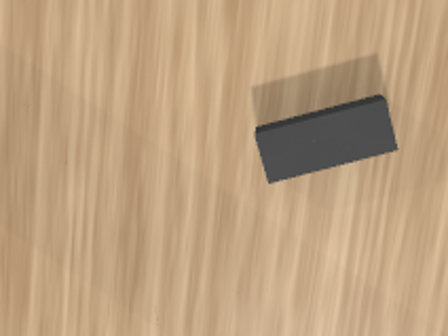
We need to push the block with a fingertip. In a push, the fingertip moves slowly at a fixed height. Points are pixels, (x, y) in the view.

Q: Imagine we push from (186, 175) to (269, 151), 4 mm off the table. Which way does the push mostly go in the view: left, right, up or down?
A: right

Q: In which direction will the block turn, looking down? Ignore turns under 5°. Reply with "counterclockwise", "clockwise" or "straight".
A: straight
